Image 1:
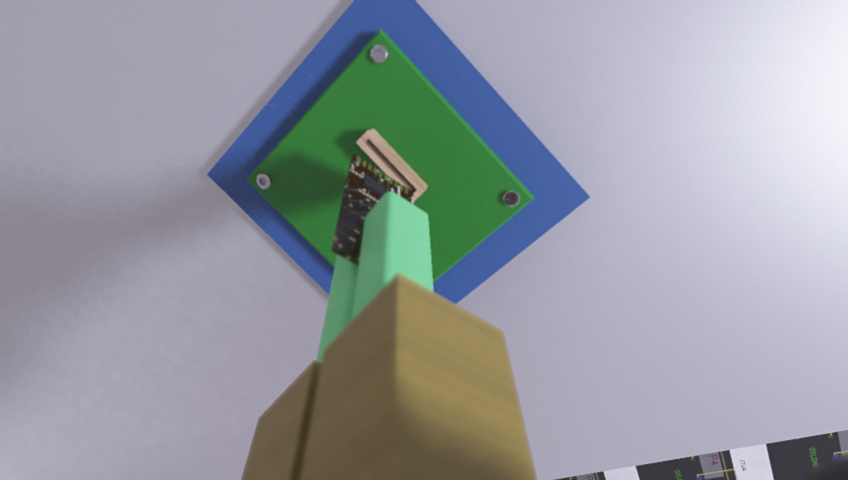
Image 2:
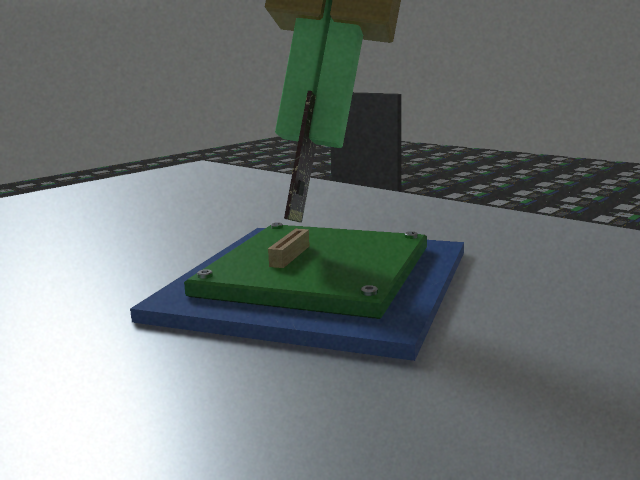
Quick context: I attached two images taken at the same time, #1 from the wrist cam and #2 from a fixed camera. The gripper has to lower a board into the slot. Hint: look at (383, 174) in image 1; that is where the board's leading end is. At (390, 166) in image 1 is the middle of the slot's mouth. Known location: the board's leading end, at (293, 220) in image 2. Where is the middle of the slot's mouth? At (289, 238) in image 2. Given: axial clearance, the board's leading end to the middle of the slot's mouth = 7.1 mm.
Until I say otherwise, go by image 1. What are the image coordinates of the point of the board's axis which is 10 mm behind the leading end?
(381, 190)

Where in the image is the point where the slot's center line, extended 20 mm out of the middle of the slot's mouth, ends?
(377, 177)

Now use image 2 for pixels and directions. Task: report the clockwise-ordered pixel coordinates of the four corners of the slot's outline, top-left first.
(274, 247), (298, 230), (302, 230), (279, 248)

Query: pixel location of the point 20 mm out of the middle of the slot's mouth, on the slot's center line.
(286, 187)

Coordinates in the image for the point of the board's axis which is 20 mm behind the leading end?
(302, 169)

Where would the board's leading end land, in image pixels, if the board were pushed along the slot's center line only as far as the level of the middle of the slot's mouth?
(294, 238)

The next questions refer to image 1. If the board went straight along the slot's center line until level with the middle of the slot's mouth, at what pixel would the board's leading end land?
(387, 171)

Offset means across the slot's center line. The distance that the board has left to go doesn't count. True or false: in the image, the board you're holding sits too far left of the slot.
True

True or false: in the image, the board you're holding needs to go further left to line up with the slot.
False

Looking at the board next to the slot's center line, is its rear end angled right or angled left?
right

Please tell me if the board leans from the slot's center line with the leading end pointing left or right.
left

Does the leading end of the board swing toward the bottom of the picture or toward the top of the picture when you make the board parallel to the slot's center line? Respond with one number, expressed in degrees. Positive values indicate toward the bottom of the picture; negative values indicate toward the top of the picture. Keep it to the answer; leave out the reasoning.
+18

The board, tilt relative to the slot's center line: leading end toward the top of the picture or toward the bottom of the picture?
up

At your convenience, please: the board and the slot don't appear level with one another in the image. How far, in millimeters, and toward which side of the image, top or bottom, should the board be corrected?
Toward the top, 2 mm

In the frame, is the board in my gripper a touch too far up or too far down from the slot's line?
down

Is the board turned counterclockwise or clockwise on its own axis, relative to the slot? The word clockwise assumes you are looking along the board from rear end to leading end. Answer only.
counterclockwise

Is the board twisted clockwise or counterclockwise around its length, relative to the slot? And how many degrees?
7° counterclockwise
